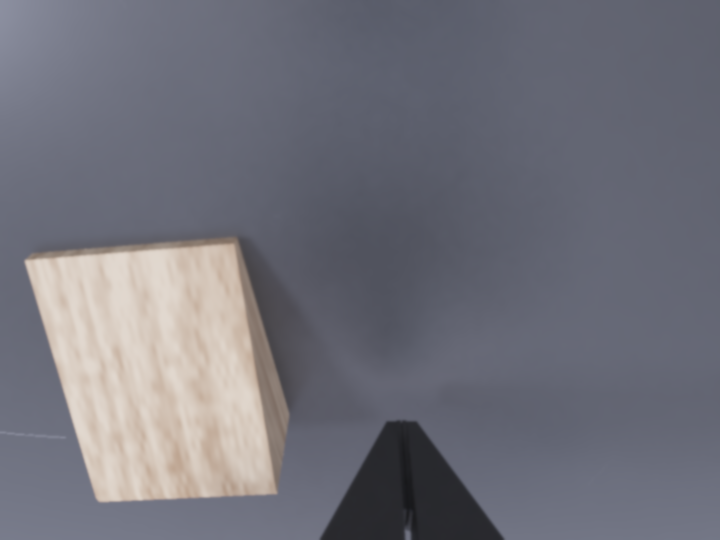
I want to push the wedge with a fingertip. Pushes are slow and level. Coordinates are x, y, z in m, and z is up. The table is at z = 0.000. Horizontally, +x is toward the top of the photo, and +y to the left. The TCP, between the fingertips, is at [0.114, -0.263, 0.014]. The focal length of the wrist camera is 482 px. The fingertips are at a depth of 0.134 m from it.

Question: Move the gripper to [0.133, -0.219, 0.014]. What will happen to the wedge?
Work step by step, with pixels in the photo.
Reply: The push goes from [400, 430] to [232, 383].
In the photo, it goes mostly left.
The center of mass is at [177, 391]. Projected to the push's height, it's at [172, 405].
The push's line passes above the center of mass.
Pushing left, above the center of mass, turns it counterclockwise.
Answer: It slides, and turns counterclockwise by about 10° (seen from above).

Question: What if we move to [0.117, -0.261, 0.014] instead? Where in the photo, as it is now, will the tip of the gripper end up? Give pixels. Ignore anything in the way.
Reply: [394, 422]

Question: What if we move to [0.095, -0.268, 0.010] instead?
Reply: [413, 456]

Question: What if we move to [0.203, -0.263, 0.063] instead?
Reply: [487, 285]

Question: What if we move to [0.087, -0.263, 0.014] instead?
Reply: [394, 482]

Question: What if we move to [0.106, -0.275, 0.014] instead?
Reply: [439, 447]

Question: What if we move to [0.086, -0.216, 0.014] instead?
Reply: [245, 484]
